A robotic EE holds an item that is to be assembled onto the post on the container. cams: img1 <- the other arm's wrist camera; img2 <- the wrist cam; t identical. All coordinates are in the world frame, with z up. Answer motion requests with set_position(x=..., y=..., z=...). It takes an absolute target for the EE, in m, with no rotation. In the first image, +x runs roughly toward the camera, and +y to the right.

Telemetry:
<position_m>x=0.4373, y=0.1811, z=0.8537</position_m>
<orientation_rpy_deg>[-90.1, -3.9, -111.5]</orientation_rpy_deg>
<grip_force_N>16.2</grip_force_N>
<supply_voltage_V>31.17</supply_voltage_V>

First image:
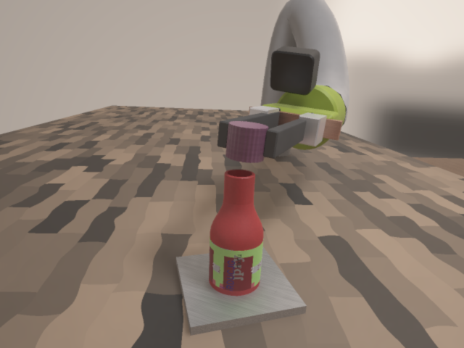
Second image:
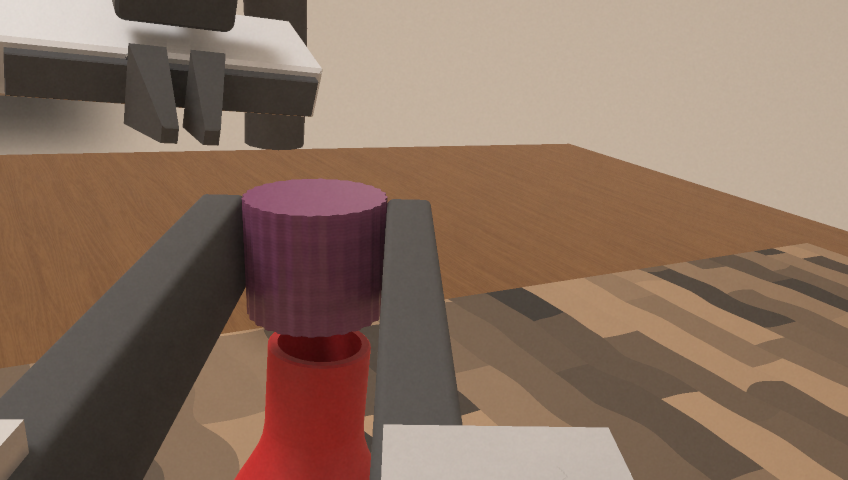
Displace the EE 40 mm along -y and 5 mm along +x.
set_position(x=0.4423, y=0.1411, z=0.8537)

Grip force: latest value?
16.2 N
